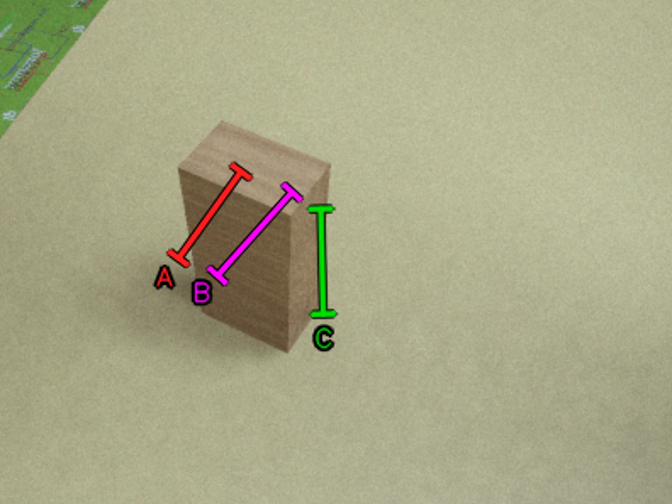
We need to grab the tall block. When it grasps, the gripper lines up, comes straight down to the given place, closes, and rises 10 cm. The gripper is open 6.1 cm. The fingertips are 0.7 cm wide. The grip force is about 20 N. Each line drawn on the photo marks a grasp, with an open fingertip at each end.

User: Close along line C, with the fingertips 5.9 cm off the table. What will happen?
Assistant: It slips out as the fingers close.
